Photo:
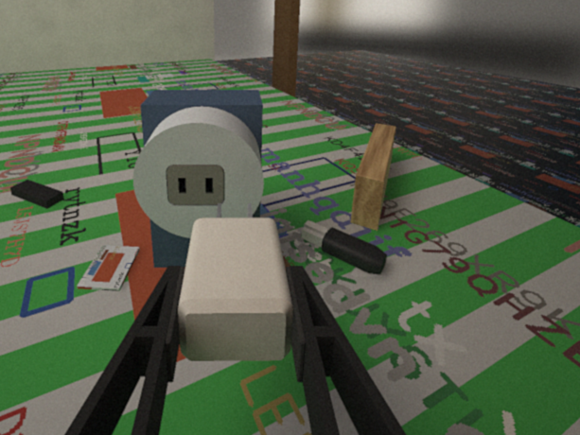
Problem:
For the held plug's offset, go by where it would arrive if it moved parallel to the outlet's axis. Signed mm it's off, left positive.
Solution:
-18.4 mm
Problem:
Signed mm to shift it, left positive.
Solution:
18.4 mm
